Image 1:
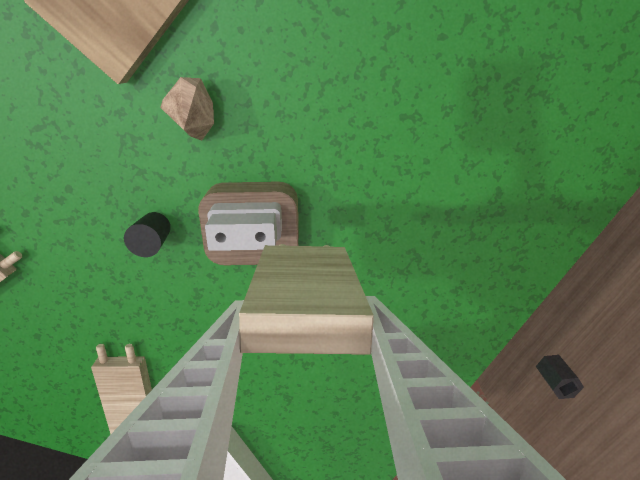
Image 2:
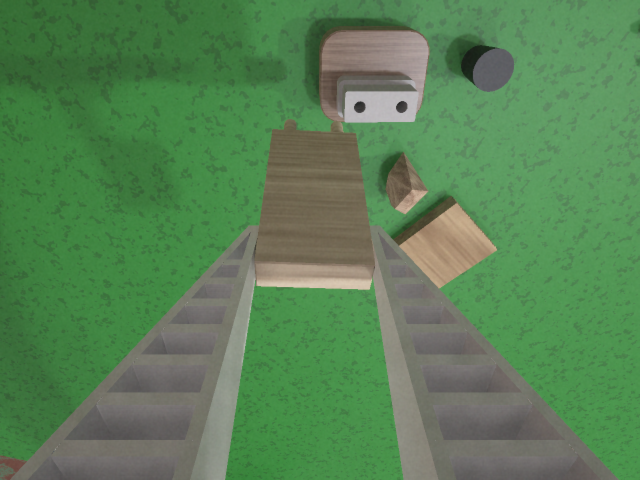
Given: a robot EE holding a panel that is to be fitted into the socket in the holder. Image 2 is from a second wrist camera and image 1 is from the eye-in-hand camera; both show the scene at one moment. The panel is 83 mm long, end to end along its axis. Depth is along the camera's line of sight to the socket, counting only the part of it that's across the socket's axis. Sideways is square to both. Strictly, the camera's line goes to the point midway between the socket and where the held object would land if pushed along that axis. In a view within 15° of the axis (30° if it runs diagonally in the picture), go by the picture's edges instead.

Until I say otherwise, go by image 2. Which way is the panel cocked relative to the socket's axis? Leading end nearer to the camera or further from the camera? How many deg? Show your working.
Leading end at (313, 125)
50 mm back along its center line: (313, 200)
If it were straight, that would be at (316, 172)
The difference has a component of 26.1 px further from the camera
At about 2.83 px/mm, that's 26.1 / 2.83 = 9.2 mm
Its tail end leans asin(9.2 / 50) = 11° that way, so its leading end points nearer to the camera
So: nearer, 11°
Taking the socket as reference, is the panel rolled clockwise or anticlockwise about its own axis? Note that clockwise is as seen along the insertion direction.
clockwise
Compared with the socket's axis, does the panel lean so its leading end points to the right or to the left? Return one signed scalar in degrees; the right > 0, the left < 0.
5
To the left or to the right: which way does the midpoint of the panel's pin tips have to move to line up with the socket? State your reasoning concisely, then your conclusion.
Leading end at (313, 125), socket at (380, 107)
Gap along the axis ≈ 19.7 mm
Pushed straight in, it lands at (312, 112)
Its miss has a component of 66.4 px to the left
Scale that way ≈ 2.21 px/mm
Offset = 66.4 / 2.21 = 30.0 mm
So: right
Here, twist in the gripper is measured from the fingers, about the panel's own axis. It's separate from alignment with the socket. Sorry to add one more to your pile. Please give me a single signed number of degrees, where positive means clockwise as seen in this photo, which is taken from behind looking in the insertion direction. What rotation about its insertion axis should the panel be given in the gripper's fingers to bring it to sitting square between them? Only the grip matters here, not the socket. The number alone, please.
-3
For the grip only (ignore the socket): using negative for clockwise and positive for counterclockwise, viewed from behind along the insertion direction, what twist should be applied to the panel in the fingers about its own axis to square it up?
3°
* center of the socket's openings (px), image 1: (240, 237)
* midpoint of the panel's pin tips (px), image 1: (304, 249)
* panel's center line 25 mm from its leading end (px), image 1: (304, 266)
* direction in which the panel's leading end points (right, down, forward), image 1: [-0.03, -0.23, 0.97]
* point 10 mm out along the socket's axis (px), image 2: (384, 113)
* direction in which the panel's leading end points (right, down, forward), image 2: [0.00, -0.71, 0.71]
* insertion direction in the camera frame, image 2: [-0.02, -0.55, 0.84]
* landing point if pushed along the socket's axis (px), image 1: (304, 232)
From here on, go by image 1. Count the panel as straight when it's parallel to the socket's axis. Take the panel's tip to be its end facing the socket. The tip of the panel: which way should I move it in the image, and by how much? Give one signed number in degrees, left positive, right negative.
2°
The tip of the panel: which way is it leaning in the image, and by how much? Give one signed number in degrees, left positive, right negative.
-2°
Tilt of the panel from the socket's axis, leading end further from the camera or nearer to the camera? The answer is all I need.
further
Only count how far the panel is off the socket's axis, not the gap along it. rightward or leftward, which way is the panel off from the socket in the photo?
rightward
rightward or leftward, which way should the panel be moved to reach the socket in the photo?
leftward
